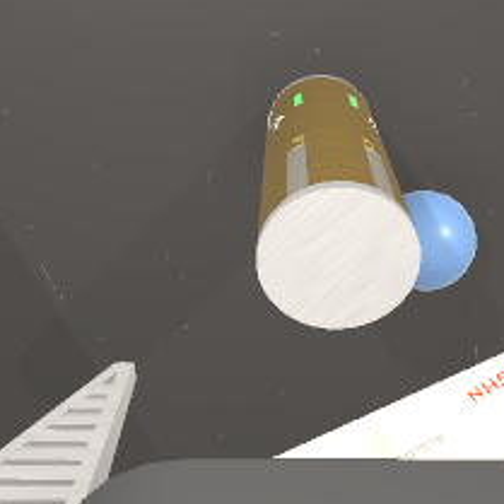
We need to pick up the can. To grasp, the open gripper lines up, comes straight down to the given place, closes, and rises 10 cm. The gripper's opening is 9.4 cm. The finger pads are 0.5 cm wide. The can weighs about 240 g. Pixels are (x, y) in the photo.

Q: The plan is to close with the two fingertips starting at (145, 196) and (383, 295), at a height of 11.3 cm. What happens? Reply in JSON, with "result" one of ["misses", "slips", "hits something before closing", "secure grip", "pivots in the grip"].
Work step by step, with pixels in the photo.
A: Way in: clear.
The fingers overlap it by 2.1 cm from their tips.
They meet a corner or a slope.
That's too steep for friction to hold.
Answer: {"result": "slips"}
